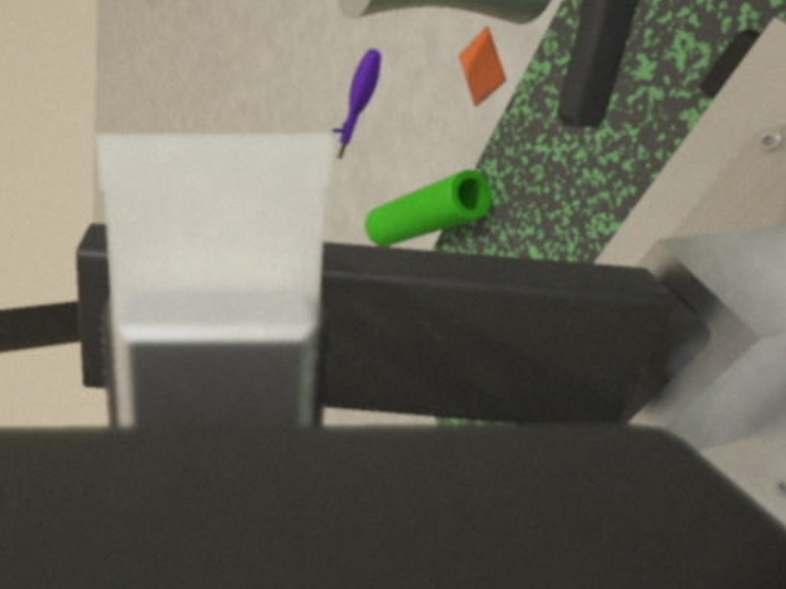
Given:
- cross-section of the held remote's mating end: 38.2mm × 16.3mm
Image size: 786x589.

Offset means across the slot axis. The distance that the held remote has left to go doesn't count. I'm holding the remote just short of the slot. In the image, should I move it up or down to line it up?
down

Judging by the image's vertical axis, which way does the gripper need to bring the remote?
Down

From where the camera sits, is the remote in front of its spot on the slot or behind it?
in front

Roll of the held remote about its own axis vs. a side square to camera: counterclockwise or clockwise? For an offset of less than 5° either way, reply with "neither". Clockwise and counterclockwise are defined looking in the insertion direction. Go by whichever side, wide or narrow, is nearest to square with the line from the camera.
clockwise

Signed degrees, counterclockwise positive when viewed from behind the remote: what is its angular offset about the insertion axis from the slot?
+16

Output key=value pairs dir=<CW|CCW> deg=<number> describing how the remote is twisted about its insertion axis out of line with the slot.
dir=CCW deg=16

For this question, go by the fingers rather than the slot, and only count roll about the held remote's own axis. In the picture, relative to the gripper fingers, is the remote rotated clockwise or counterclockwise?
It's rotated clockwise.

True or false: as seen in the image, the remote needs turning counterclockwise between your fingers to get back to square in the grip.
True

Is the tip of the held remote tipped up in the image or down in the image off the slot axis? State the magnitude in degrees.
15° down

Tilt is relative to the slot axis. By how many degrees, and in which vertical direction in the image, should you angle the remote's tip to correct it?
15° up

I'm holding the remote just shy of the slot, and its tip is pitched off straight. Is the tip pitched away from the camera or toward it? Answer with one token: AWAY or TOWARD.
TOWARD
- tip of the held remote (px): [629, 351]
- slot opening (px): [635, 362]
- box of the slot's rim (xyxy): [570, 278, 716, 437]
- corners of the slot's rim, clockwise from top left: [659, 278], [716, 335], [613, 437], [570, 382]
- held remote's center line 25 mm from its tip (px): [522, 343]
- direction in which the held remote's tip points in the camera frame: [1.00, 0.08, -0.02]
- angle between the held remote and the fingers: 93°
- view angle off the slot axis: 42°
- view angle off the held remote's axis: 60°
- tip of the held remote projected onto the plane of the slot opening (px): [647, 348]
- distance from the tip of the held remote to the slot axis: 5.1 mm
